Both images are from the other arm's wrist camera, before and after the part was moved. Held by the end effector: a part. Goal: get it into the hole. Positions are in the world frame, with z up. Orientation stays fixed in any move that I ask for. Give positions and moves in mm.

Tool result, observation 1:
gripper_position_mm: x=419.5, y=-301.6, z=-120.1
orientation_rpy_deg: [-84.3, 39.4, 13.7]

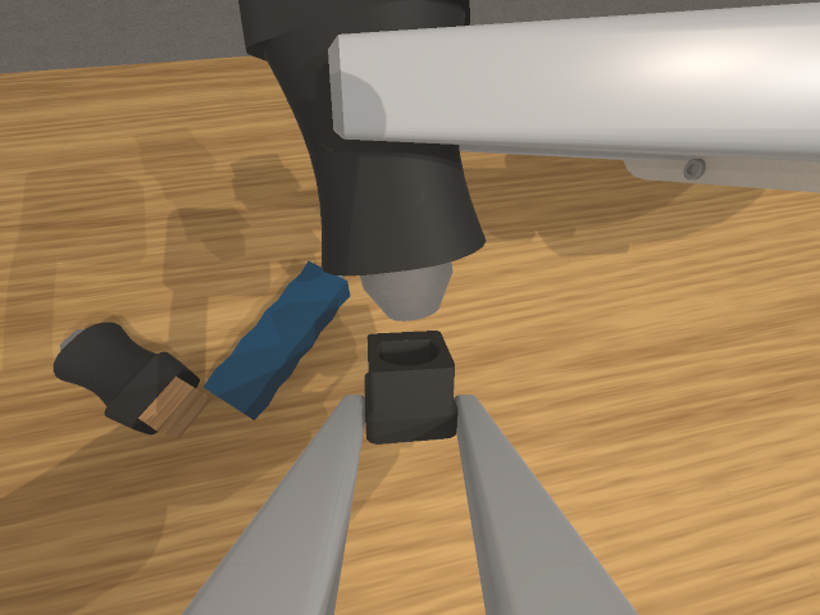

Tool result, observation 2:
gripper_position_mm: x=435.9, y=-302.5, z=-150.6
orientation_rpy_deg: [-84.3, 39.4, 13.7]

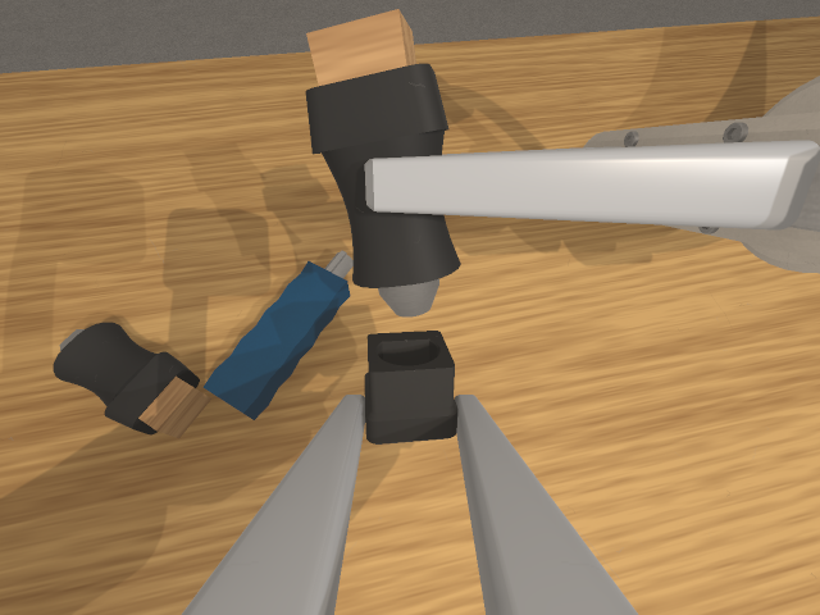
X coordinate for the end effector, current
435.9

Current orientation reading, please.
[-84.3, 39.4, 13.7]

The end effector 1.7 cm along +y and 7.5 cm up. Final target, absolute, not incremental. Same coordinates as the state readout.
x=435.9, y=-285.5, z=-75.6
